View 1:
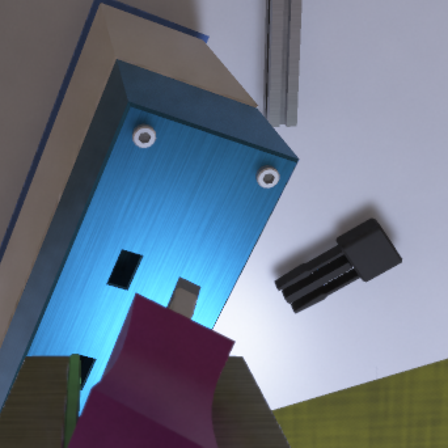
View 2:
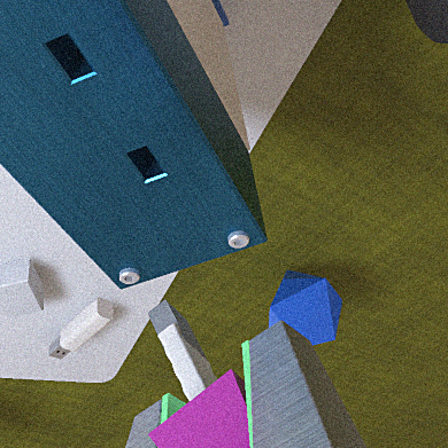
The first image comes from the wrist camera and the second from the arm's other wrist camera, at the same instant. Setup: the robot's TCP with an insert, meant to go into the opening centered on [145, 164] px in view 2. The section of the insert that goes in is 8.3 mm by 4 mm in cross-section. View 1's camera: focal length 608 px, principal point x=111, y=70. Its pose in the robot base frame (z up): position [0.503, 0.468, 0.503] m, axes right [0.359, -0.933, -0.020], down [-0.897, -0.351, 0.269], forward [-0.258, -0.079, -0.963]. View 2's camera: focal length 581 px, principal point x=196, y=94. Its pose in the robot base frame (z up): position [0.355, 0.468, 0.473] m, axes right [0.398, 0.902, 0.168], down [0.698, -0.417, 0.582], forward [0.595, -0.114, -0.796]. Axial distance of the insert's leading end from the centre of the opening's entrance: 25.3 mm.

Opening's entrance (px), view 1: x=124, y=270
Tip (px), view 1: x=182, y=300
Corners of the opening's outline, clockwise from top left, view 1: x=122, y=250, x=141, y=256, x=126, y=288, x=108, y=283
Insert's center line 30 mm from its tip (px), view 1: x=144, y=421
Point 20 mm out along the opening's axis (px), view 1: x=134, y=335
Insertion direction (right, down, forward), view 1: [-0.07, -0.30, 0.95]
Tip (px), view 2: x=166, y=315
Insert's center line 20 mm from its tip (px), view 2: x=215, y=412
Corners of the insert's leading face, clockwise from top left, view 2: x=148, y=312, x=165, y=299, x=184, y=318, x=168, y=330
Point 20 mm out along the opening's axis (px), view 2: x=147, y=246
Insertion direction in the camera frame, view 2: [-0.08, -0.62, 0.78]
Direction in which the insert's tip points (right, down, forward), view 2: [-0.41, -0.45, 0.79]
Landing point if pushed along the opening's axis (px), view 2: x=162, y=208
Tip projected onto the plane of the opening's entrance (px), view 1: x=160, y=222
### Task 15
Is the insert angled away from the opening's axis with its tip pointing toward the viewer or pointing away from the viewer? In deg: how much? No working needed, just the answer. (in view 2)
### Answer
Away, 9 degrees
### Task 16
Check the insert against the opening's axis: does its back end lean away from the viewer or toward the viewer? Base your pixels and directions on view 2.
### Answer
Toward
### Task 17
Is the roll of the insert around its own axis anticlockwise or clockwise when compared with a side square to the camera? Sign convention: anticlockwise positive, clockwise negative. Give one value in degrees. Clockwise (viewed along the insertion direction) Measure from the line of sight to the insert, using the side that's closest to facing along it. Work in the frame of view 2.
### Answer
12
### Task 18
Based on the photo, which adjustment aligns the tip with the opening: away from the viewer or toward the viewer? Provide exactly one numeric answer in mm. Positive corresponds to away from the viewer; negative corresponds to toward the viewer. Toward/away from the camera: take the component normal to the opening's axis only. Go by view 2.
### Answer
-14
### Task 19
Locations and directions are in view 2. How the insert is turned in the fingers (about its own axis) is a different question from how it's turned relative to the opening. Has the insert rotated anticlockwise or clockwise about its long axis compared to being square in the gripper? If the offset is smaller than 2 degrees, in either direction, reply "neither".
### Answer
Clockwise
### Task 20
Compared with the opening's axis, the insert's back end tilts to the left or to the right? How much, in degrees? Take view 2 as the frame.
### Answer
Right, 20 degrees
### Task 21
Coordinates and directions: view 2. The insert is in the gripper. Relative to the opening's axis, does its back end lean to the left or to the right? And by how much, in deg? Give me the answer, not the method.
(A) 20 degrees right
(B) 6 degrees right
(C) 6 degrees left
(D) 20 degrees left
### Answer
A
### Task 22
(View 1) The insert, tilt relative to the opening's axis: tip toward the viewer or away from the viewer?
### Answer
Away
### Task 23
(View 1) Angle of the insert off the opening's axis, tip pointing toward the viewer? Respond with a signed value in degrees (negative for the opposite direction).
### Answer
-12
